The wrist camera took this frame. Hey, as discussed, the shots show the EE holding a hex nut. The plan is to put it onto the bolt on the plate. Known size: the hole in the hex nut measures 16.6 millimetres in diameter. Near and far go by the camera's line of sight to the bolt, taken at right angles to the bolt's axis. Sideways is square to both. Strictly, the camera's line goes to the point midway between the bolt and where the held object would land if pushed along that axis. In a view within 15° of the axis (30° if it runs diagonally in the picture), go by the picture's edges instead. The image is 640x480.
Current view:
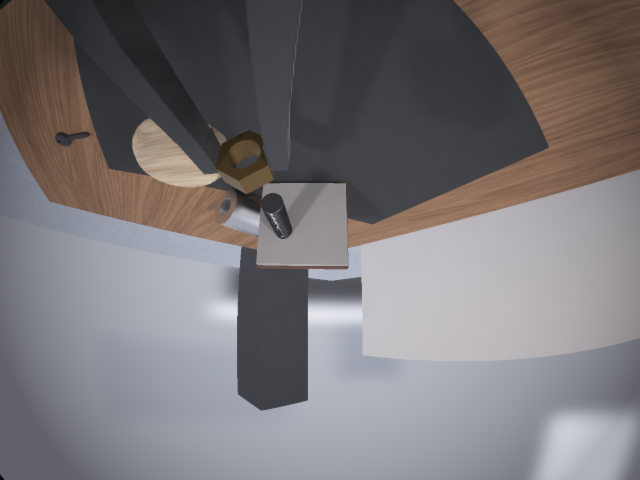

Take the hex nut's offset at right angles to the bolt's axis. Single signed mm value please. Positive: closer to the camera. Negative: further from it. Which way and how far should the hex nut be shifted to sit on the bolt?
1.9
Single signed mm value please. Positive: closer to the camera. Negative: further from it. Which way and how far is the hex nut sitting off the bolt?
-1.9
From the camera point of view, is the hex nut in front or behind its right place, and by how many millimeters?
Behind, 1.9 mm
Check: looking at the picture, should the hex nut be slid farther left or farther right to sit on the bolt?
Farther right
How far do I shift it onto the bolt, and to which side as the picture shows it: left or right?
3.1 mm to the right
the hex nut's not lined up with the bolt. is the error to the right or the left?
to the left
